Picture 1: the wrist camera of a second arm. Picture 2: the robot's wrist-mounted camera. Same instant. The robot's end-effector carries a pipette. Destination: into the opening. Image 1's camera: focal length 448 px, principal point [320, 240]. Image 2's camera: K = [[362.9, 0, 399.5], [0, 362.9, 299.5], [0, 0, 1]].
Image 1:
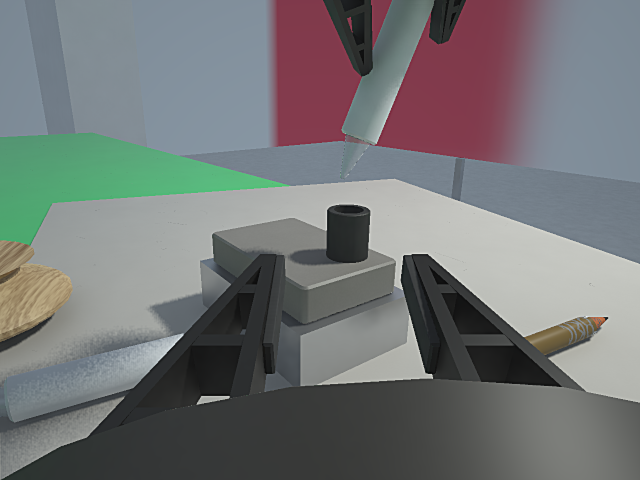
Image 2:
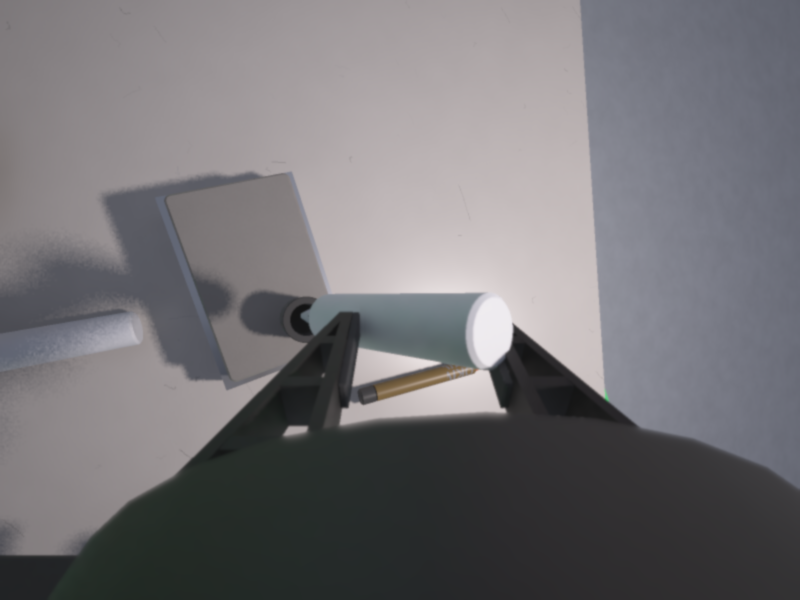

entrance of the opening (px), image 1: [348, 209]
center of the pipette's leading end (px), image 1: [342, 178]
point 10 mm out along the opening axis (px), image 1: [349, 187]
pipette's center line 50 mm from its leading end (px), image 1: [386, 67]
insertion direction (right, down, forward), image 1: [-0.02, 0.95, 0.33]
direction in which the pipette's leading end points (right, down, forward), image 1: [-0.37, 0.91, 0.21]
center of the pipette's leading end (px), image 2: [303, 315]
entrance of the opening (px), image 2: [306, 319]
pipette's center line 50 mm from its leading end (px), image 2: [389, 322]
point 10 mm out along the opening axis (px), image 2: [310, 320]
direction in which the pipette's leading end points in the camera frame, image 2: [-0.67, -0.01, 0.74]
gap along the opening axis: 14 mm
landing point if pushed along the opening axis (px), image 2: [299, 314]
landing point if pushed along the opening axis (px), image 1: [341, 208]
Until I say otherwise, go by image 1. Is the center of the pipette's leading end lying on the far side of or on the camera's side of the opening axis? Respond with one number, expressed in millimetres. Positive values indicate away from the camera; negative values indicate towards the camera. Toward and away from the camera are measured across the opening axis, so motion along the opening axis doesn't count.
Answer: +1
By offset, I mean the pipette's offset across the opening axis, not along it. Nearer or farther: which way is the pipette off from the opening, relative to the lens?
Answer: Farther
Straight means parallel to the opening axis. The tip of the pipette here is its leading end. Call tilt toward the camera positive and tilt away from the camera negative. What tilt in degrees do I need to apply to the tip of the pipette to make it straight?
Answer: -7°
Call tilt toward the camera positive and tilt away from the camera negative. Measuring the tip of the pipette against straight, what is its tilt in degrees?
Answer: +7°
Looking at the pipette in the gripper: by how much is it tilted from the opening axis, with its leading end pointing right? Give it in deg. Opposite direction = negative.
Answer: -20
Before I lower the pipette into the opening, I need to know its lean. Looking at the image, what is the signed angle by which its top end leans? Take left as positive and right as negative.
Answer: -20°
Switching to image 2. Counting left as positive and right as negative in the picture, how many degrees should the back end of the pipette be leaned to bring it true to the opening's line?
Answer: 21°
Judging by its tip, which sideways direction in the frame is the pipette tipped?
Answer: Left
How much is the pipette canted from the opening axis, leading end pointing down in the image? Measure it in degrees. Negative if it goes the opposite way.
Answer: -1
